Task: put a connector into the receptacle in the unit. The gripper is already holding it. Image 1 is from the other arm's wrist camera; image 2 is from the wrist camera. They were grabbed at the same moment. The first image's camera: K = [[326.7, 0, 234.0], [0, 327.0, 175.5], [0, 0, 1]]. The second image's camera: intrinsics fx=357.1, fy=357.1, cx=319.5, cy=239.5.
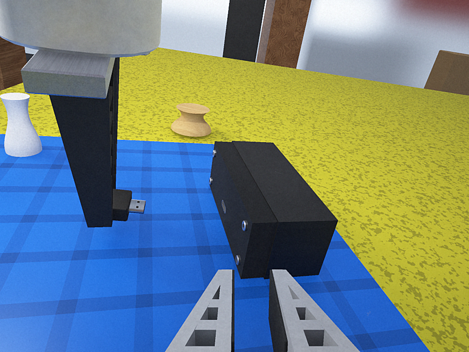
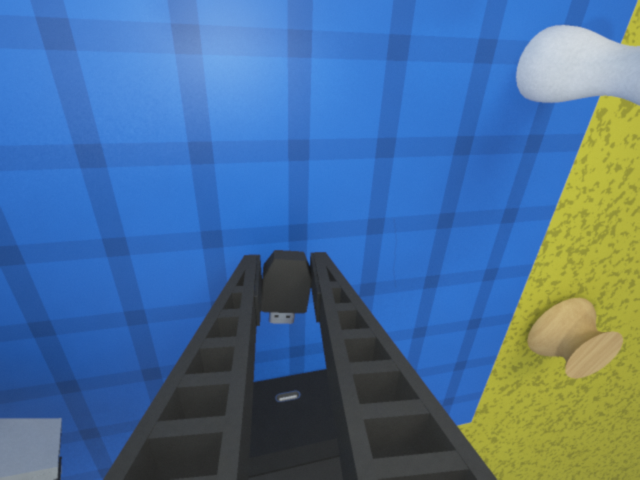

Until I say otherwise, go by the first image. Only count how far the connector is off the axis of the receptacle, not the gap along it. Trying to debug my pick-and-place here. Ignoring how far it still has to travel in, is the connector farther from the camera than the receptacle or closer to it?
Closer

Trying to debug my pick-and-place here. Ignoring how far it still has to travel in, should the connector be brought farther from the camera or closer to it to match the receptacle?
Farther

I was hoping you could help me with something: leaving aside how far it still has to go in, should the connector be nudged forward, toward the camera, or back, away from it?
back

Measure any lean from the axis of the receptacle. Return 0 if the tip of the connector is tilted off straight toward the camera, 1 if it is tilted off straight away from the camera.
0

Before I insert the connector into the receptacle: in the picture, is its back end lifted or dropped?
Lifted

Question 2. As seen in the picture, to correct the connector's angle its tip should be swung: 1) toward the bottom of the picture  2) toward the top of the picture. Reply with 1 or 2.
2

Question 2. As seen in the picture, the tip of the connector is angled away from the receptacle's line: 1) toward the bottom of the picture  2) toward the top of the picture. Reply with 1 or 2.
1
